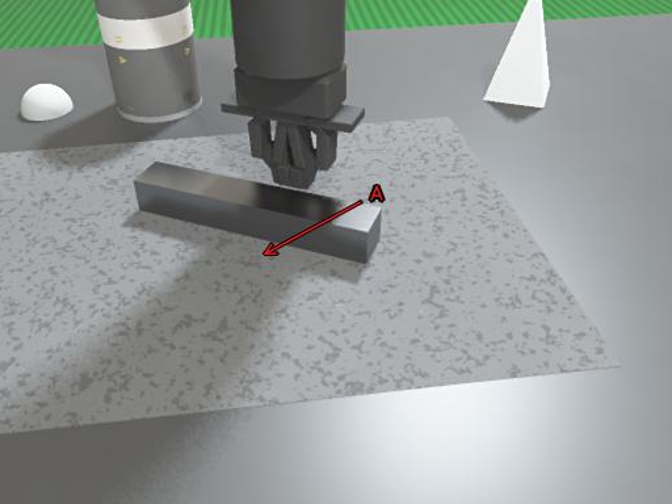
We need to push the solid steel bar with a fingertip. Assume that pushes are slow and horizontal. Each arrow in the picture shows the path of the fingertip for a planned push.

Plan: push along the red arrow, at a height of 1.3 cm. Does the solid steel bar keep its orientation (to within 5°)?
No.
